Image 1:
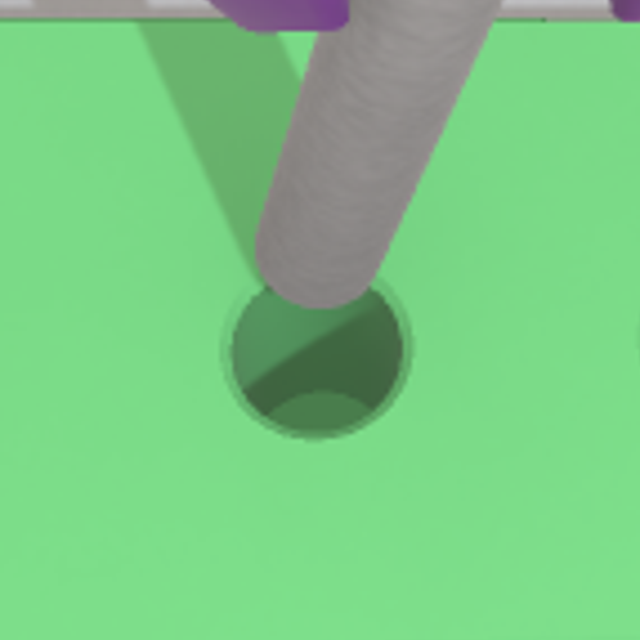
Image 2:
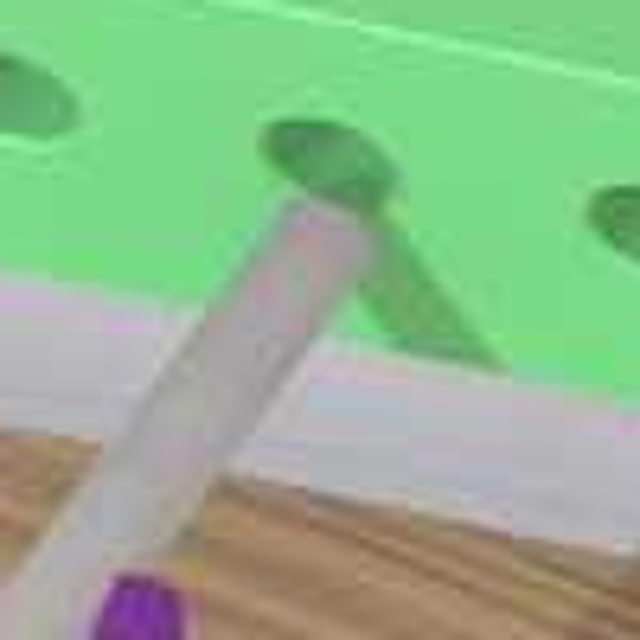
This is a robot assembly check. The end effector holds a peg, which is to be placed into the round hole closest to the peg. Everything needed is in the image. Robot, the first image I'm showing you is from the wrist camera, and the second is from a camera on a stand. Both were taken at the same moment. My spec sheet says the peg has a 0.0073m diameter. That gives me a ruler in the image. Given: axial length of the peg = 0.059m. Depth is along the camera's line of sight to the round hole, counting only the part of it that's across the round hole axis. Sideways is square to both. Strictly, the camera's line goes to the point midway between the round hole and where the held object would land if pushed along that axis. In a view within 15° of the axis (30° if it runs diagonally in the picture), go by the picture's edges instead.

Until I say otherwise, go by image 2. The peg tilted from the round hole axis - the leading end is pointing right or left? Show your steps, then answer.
Leading end at (328, 232)
30 mm back along its center line: (96, 553)
If it were straight, that would be at (158, 571)
The difference has a component of 63.6 px left
At about 15.16 px/mm, that's 63.6 / 15.16 = 4.2 mm
Its back end leans asin(4.2 / 30) = 8° that way, so its leading end points right
Answer: right
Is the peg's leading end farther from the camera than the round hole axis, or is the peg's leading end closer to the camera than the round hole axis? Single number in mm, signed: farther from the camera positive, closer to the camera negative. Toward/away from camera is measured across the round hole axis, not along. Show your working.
Image 2: leading end at (328, 232), round hole at (330, 168)
Image 1: leading end at (318, 248), round hole at (316, 345)
Let g be the gap along the axis, d the offset away from image 2's camera, and s the offset to the right in image 2
s ≈ 1.9 mm
In image 2 it looks 4.1 mm out along the axis: 0.83 g + 0.56 d = 4.1
In image 1 it looks 5.5 mm out along the axis: 0.32 g + 0.86 d + 0.39 s = 5.5
Solving: g = 1.6 mm, d = 4.9 mm
Answer: 4.9
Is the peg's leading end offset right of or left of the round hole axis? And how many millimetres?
1.9 mm right
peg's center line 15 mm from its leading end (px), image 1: (359, 140)
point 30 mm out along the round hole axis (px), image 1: (307, 123)
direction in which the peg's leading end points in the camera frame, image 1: [-0.22, 0.45, 0.87]
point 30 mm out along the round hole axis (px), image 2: (159, 506)
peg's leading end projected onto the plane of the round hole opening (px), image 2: (338, 214)
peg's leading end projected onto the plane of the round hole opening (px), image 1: (318, 259)
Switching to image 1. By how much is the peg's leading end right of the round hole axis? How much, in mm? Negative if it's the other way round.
0.3
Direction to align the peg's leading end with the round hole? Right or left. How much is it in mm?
0.3 mm left
